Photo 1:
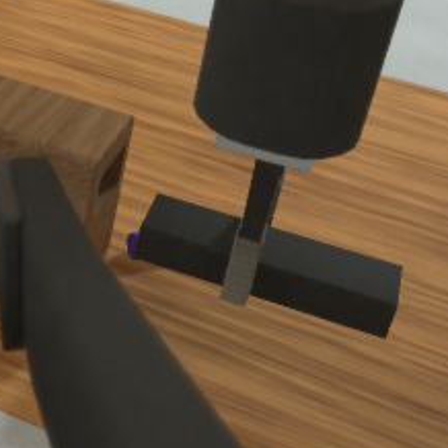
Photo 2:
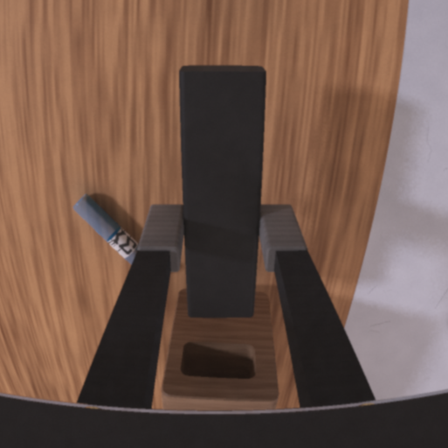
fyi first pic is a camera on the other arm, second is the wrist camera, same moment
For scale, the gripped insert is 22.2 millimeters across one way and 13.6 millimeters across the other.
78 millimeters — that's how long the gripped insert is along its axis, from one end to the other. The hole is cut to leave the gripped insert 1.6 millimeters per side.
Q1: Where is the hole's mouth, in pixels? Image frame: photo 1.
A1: (110, 180)

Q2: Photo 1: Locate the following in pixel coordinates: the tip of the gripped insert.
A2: (146, 224)

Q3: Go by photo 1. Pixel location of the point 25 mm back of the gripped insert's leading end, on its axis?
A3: (221, 248)

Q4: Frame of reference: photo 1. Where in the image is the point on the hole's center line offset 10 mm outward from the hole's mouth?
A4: (138, 190)

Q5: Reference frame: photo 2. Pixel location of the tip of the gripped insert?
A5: (220, 304)

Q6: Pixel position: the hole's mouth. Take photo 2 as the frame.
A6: (218, 359)

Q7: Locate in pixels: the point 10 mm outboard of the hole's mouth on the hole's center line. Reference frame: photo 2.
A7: (220, 339)

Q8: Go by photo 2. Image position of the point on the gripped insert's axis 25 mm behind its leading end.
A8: (221, 243)

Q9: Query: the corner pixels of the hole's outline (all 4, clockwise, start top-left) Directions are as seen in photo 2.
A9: (184, 340), (254, 344), (256, 379), (179, 375)

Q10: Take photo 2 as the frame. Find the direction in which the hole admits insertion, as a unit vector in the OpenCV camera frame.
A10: [-0.03, 0.90, 0.43]

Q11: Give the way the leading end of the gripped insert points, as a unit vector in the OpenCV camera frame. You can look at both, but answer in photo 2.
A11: [0.00, 0.90, 0.44]

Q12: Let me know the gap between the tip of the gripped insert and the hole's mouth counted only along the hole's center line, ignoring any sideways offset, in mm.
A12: 15

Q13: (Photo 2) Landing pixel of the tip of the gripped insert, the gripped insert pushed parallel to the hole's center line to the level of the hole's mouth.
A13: (218, 335)

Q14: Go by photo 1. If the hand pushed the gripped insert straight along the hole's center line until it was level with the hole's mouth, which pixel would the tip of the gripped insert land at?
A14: (104, 210)

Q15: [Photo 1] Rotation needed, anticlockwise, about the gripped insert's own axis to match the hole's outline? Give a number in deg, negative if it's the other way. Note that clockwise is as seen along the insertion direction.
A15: -2

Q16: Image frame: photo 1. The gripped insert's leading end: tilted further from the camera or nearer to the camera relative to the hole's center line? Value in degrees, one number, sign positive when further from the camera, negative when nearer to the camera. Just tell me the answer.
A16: -1

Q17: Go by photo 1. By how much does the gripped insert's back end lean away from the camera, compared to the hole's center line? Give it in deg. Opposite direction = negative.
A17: 1

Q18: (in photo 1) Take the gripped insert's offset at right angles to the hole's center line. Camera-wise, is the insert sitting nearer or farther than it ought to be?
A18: farther

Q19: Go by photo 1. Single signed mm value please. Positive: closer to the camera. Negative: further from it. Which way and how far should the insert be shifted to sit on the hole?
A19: 7

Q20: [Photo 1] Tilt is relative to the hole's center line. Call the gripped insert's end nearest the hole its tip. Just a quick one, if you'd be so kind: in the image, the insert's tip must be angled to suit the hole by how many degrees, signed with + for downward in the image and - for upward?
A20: -2°

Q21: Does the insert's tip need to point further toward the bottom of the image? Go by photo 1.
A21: No

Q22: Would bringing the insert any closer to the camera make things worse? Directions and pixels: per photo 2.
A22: No

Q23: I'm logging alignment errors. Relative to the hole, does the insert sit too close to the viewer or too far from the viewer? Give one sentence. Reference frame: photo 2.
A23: It sits too far from the viewer.
